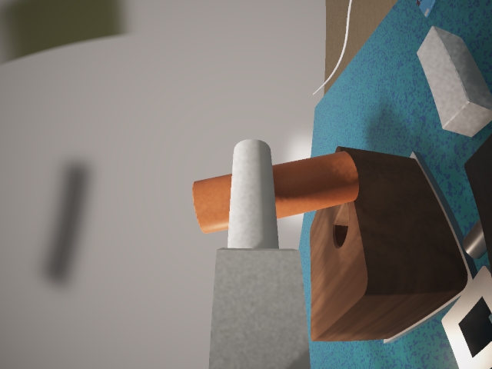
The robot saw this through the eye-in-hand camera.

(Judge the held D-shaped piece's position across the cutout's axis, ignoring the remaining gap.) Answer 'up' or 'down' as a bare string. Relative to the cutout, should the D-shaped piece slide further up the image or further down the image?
down
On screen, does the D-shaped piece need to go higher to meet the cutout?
No
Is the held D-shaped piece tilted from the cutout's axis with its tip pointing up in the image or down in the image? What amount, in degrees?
Up, 18°
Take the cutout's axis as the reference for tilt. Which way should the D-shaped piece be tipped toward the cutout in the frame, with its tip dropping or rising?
dropping
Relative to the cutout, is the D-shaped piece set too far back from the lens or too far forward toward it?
Too far forward toward the lens, 14 mm.
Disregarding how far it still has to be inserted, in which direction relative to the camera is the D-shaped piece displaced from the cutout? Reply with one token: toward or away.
toward
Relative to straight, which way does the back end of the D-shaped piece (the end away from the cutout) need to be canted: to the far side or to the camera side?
Far side
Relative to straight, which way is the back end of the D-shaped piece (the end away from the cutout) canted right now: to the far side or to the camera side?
Camera side
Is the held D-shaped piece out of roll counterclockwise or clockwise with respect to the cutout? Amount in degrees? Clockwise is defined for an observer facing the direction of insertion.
Clockwise, 4°
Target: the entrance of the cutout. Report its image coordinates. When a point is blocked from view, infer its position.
(340, 223)
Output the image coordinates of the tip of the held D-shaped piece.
(348, 175)
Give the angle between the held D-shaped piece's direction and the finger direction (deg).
80°
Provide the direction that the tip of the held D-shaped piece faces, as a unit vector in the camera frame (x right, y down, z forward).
[0.98, -0.20, 0.02]
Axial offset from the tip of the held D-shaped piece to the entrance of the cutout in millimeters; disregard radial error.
3 mm
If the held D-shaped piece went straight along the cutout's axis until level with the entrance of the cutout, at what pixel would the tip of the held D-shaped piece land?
(355, 176)
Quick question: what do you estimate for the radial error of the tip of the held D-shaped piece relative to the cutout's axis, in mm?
26 mm
